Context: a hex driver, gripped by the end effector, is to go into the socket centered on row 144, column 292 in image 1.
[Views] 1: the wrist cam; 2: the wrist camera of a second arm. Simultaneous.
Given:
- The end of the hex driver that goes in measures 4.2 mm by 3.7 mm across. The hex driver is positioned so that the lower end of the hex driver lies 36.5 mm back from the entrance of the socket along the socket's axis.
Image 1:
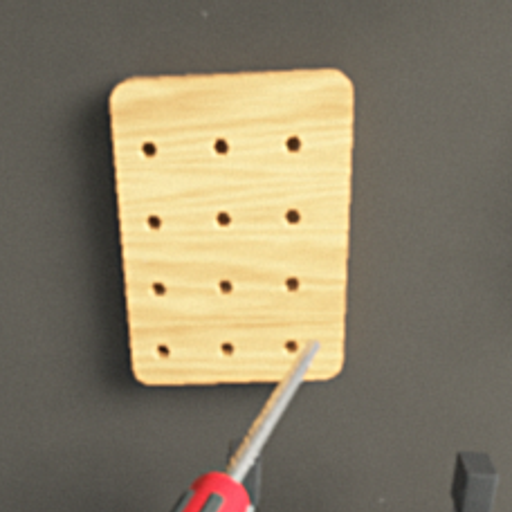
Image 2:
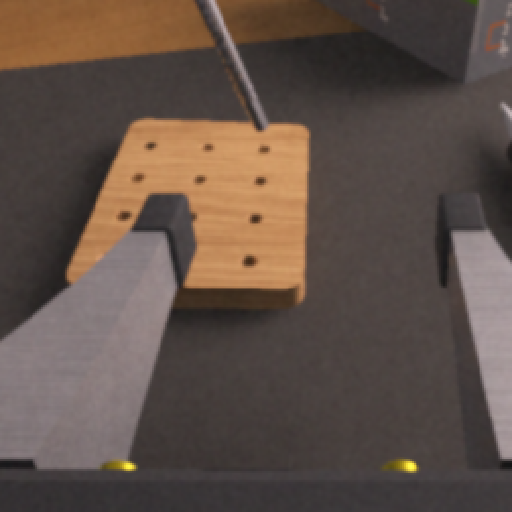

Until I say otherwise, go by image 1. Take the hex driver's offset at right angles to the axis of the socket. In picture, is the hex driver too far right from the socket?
Yes
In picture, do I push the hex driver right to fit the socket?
No
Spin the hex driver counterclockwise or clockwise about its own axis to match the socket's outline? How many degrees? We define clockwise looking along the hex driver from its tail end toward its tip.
Can't tell exactly from this view: probably between 24° clockwise and 11° counterclockwise. I'd look again from closer, or from another side.
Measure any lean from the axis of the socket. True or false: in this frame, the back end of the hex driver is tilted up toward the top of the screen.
False
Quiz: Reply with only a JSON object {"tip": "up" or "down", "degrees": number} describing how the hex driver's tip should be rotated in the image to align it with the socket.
{"tip": "down", "degrees": 4}
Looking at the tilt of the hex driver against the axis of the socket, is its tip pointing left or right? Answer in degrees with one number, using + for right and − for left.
+19
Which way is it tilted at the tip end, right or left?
right
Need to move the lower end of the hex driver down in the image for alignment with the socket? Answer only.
no
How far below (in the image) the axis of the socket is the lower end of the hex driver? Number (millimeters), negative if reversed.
+44.1
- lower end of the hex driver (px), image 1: (313, 345)
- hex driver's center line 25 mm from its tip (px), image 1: (288, 385)
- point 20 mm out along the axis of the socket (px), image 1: (298, 158)
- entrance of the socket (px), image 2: (263, 148)
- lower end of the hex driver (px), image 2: (261, 128)
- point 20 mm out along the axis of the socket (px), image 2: (262, 100)
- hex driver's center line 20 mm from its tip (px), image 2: (234, 67)
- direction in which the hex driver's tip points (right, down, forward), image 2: [0.25, 0.74, 0.63]
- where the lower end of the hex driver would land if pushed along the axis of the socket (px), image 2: (263, 229)
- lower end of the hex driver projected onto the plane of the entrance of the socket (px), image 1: (302, 302)
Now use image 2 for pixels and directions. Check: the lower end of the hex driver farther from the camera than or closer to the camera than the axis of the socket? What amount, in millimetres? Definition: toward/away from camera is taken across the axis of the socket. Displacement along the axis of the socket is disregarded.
44.4 mm closer
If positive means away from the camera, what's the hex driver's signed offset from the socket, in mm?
-44.4 mm
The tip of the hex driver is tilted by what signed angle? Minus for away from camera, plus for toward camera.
-2°
